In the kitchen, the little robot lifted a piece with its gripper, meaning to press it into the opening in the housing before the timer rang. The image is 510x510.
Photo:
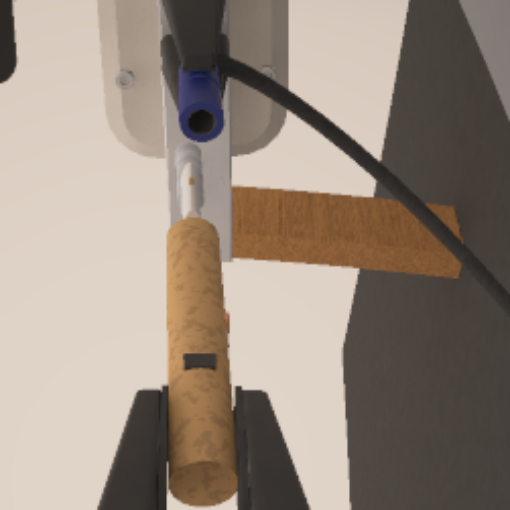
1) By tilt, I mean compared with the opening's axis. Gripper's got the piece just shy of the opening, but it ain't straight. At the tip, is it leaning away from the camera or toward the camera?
Toward
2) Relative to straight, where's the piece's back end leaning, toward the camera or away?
It's leaning away from the camera.
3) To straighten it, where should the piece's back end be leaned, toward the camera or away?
It should be leaned toward the camera.
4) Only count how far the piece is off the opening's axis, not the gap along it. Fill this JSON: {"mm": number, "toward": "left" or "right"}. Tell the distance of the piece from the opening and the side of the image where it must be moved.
{"mm": 2.3, "toward": "right"}
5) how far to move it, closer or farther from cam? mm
farther, 0.9 mm
